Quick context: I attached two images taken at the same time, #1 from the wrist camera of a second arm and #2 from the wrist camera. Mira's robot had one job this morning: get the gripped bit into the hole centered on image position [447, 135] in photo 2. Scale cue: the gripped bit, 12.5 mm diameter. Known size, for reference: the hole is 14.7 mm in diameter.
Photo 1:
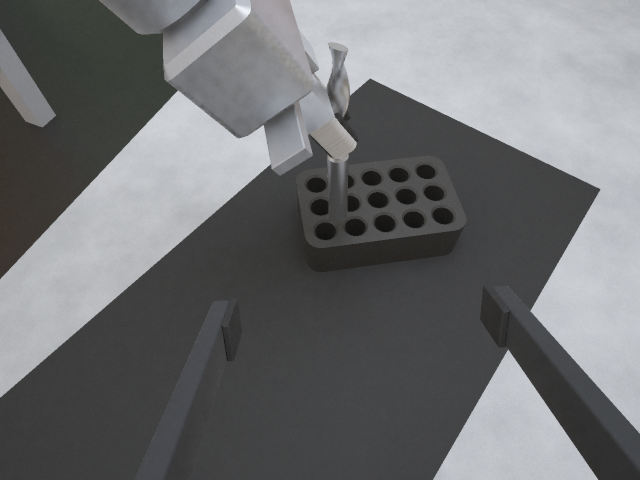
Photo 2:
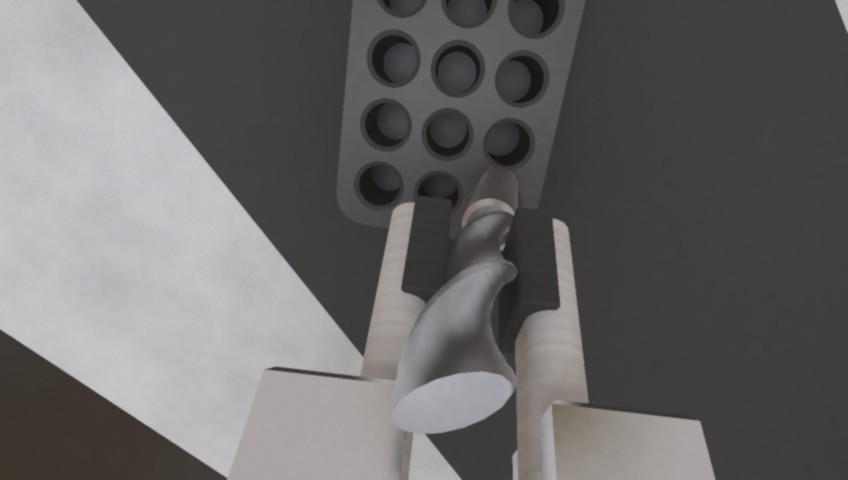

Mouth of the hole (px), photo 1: (349, 202)
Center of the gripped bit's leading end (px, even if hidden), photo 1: (337, 216)
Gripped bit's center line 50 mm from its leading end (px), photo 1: (337, 157)
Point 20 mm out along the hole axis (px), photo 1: (351, 184)
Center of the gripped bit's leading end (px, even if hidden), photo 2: (498, 185)
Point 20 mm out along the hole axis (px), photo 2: (446, 141)
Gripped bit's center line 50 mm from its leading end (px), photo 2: (489, 225)
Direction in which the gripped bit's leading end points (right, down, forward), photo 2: [0.18, -0.30, 0.94]
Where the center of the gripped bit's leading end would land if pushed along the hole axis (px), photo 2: (495, 179)
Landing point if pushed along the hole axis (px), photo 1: (337, 225)
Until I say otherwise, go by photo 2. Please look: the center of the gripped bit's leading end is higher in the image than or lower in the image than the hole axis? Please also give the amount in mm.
Lower, 15.0 mm
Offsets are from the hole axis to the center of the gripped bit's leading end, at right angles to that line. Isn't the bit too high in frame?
No
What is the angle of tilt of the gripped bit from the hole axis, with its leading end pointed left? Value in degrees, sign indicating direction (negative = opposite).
-8
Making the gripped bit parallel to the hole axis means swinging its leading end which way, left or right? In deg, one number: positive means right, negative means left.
-8
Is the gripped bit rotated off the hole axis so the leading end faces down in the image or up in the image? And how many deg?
Down, 1°
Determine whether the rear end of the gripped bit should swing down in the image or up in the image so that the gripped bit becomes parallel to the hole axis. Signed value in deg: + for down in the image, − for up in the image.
1
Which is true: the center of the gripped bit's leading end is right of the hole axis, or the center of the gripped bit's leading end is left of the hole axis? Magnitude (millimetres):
Right, 16.9 mm
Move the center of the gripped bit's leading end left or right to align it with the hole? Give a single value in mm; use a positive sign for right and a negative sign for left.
-16.9
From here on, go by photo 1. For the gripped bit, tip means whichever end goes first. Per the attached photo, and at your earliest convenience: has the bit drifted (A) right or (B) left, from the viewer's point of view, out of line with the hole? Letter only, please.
B
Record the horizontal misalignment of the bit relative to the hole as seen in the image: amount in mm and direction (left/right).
7.5 mm left
